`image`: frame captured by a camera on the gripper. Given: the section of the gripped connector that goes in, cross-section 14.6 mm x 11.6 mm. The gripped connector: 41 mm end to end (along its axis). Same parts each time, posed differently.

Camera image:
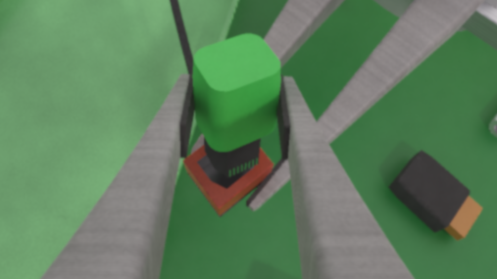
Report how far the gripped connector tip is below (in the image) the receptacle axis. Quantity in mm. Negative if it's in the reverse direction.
-0.6
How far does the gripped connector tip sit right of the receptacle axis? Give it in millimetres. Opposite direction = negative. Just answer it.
1.8
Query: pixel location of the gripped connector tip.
[234, 156]
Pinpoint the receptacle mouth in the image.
[228, 162]
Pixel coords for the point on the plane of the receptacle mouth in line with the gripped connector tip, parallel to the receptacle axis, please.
[234, 160]

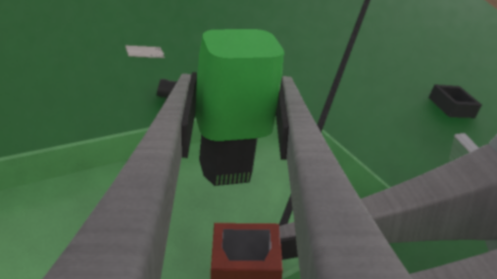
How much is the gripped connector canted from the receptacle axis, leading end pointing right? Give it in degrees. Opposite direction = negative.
-4.5
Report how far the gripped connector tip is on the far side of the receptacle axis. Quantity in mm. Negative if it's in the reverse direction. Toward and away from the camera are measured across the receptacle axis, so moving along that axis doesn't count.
-0.7
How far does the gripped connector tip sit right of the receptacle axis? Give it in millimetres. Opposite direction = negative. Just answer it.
-6.5
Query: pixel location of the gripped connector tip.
[227, 171]
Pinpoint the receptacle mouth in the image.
[246, 244]
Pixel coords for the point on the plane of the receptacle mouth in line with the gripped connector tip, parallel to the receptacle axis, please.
[225, 245]

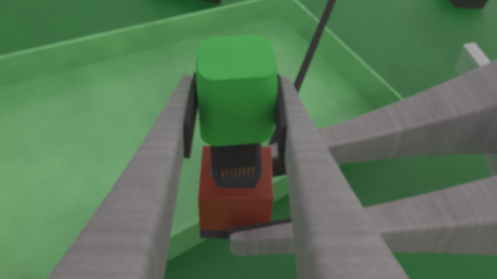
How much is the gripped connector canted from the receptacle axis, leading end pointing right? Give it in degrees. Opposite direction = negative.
1.0
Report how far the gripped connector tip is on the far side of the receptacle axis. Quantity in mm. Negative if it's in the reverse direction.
1.8
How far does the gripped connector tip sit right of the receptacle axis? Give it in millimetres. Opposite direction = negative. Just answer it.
-0.3
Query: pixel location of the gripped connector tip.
[235, 160]
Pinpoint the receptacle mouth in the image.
[236, 170]
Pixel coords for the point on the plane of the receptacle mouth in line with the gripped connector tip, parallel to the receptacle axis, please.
[235, 165]

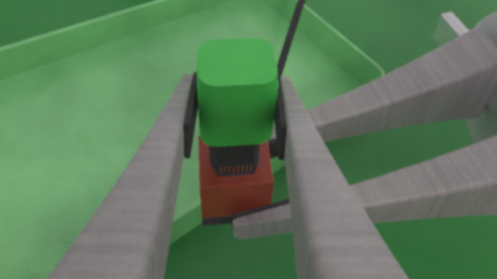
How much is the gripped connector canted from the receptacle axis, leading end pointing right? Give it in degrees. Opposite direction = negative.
-0.4
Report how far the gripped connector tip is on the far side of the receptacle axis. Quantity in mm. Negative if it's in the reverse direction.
0.0
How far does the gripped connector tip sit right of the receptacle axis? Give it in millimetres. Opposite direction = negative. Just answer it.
0.0
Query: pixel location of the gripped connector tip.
[234, 156]
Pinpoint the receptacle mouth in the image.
[234, 157]
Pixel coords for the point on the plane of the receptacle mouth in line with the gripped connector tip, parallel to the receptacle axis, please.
[234, 157]

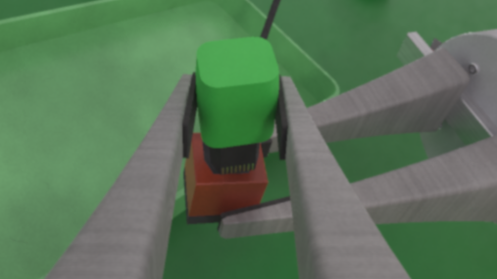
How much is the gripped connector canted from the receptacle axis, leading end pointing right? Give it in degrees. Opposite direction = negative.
8.6
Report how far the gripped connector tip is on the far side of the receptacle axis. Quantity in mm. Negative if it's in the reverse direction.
-0.4
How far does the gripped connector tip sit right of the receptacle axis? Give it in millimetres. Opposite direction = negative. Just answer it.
1.7
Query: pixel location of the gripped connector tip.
[234, 156]
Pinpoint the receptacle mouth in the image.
[228, 156]
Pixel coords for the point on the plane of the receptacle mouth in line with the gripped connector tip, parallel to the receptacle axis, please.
[233, 158]

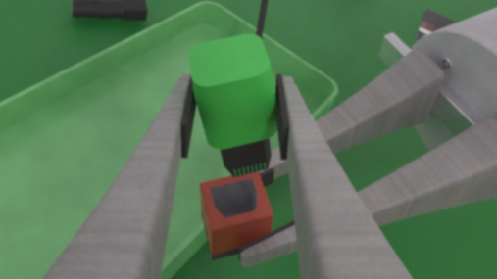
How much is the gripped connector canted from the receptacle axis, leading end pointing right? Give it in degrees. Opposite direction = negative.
8.5
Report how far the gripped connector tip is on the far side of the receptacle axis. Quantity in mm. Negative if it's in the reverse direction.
-3.5
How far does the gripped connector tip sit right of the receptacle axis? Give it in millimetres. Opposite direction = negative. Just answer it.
3.1
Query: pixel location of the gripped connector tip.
[247, 158]
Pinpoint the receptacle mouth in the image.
[235, 198]
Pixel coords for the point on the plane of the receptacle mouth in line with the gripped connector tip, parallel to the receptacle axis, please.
[244, 207]

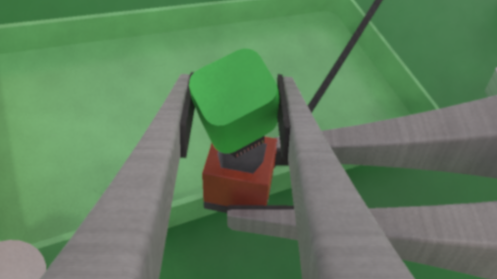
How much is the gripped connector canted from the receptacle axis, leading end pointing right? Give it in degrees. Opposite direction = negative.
3.6
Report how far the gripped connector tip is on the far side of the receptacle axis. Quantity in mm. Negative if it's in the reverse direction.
0.1
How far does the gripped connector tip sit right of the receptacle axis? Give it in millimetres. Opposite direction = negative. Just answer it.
-0.1
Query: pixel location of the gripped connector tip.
[241, 134]
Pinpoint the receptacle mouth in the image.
[241, 154]
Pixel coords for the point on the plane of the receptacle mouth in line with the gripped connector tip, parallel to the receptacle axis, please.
[240, 154]

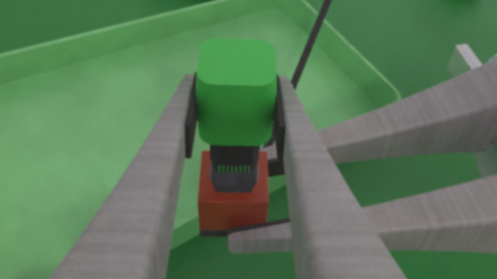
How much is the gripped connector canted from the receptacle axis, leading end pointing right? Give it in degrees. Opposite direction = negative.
0.0
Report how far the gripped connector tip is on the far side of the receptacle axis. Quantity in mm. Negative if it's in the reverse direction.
0.0
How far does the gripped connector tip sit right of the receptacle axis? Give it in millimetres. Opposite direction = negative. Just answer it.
0.0
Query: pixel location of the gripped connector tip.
[234, 156]
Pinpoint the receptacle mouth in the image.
[233, 175]
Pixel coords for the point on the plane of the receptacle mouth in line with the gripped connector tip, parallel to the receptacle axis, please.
[233, 175]
